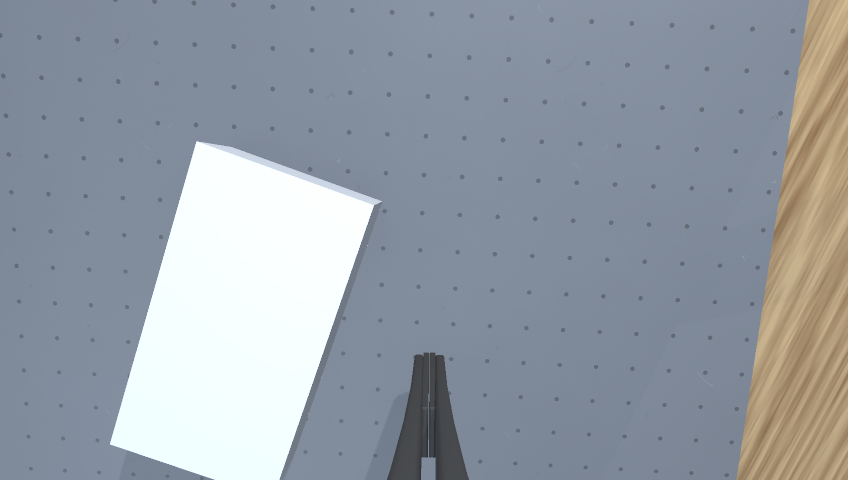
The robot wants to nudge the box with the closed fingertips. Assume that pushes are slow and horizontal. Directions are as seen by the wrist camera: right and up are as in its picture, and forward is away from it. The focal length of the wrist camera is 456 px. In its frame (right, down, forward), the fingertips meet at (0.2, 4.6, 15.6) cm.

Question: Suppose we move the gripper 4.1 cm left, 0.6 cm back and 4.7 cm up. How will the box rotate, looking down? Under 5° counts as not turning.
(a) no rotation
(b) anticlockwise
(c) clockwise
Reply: b

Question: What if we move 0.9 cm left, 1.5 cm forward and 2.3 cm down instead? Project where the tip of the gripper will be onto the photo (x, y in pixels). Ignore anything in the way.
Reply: (405, 423)

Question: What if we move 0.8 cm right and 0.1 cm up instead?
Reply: (452, 372)
